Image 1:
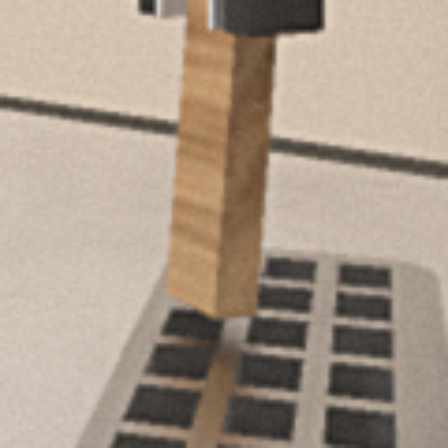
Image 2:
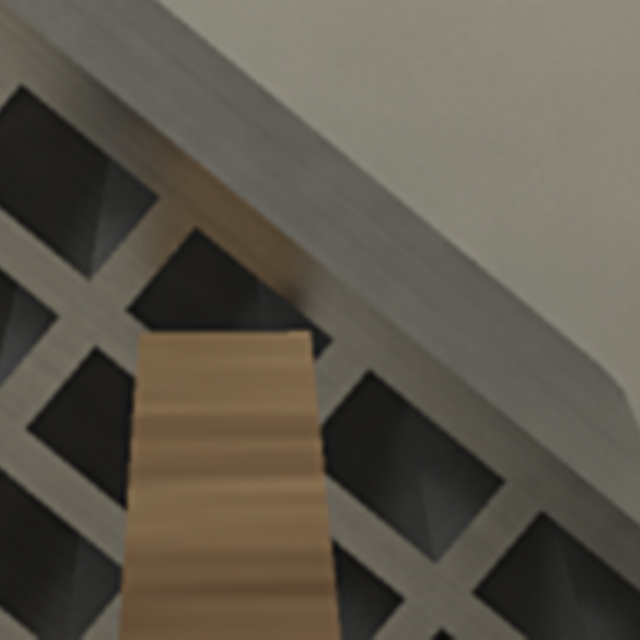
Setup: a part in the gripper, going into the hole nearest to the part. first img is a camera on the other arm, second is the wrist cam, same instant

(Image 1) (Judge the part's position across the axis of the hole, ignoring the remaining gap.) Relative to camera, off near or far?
Far
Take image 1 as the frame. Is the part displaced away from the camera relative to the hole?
Yes
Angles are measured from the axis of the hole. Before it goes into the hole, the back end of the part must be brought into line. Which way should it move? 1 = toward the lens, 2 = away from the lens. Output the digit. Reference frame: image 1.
1
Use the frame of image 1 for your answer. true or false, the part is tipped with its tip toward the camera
true
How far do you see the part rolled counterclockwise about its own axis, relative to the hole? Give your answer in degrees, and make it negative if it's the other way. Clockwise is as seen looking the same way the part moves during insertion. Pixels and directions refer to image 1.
39.8
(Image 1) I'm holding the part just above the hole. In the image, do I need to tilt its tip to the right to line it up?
Yes
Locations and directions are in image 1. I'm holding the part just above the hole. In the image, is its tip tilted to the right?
No
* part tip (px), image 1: [210, 307]
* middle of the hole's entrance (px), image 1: [194, 323]
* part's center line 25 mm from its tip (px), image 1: [219, 178]
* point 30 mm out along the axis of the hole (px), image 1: [198, 169]
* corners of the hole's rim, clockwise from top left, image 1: [171, 307], [227, 312], [219, 341], [159, 334]
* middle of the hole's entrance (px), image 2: [229, 325]
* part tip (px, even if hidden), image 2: [224, 374]
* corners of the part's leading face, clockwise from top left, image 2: [147, 336], [301, 334], [300, 412], [148, 413]
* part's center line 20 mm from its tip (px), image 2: [226, 529]
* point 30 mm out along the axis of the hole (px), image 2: [229, 534]
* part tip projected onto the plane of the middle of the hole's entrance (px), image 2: [224, 356]
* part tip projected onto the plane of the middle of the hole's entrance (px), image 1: [209, 322]
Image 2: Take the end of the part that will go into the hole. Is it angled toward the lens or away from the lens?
Toward the lens
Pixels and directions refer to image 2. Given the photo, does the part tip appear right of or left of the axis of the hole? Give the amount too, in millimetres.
0.5 mm left
